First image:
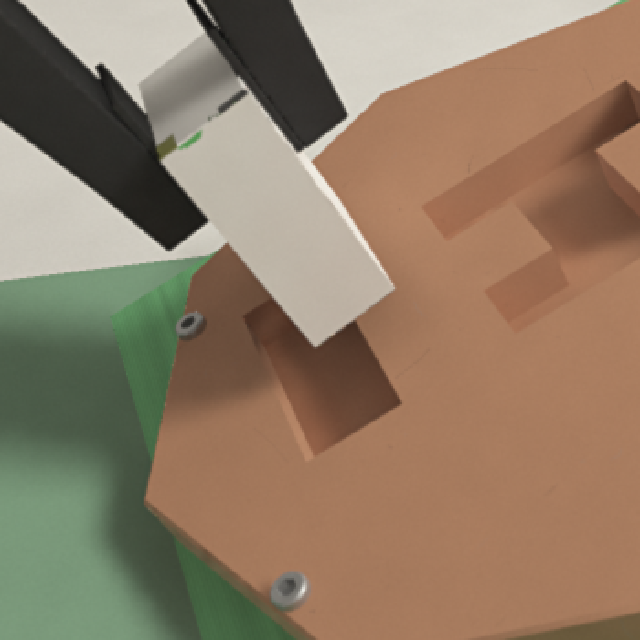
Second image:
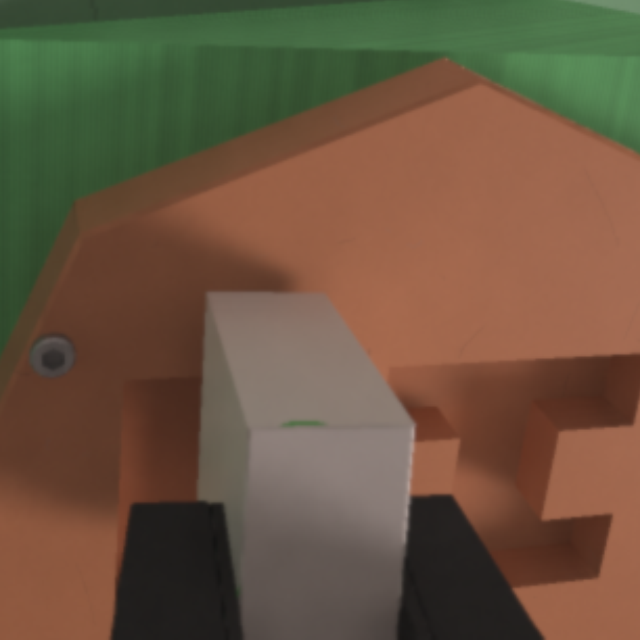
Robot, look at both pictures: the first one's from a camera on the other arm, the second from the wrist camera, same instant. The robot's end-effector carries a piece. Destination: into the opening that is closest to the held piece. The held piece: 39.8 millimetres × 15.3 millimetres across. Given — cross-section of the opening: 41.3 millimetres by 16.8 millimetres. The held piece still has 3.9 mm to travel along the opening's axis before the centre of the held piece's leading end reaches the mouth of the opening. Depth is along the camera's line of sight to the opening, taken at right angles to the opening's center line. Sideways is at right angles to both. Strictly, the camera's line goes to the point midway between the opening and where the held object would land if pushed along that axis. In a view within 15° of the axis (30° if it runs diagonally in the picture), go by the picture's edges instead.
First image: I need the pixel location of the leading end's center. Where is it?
(329, 268)
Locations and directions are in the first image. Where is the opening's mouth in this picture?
(315, 356)
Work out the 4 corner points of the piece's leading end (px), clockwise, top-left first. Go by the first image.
(272, 251), (340, 200), (396, 289), (316, 348)
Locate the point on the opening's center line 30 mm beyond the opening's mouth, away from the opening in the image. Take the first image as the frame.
(223, 221)
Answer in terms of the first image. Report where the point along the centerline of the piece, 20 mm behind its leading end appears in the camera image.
(258, 178)
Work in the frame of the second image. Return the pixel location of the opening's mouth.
(179, 508)
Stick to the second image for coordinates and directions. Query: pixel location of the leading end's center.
(257, 437)
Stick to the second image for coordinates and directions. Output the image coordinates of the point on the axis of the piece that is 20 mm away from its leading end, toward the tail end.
(284, 520)
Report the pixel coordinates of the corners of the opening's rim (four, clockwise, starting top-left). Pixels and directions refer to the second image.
(124, 380), (251, 373), (228, 622), (112, 635)
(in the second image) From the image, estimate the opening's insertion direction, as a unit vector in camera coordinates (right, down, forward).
[-0.22, -0.31, 0.92]
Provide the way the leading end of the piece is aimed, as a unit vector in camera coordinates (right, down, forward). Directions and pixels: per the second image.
[-0.14, -0.16, 0.98]
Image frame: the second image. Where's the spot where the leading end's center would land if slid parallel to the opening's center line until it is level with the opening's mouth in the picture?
(251, 420)
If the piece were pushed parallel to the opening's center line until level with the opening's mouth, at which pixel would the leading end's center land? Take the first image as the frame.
(339, 284)
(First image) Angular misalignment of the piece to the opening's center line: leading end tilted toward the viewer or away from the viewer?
Toward
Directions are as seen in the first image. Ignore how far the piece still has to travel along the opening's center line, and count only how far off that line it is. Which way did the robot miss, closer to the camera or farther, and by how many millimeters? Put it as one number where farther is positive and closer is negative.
+12.9 mm
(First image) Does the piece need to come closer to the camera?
Yes.
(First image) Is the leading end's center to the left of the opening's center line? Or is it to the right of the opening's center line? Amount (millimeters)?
Right, 9.7 mm
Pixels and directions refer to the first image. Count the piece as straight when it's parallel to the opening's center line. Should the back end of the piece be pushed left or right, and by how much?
Right, 5°
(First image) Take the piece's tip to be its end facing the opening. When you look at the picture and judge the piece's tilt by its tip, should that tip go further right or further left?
The tip should go further left.
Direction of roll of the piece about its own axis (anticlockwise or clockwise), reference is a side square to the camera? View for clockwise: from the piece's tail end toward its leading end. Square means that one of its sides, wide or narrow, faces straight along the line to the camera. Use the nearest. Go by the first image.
Clockwise
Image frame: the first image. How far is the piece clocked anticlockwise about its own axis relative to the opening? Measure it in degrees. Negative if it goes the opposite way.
0
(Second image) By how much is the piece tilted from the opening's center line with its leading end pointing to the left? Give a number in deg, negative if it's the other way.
-2
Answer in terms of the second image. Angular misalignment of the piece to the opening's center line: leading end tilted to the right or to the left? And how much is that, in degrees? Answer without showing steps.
Right, 2°
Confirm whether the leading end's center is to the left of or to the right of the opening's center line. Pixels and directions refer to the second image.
Right
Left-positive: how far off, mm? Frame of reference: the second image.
-12.7 mm
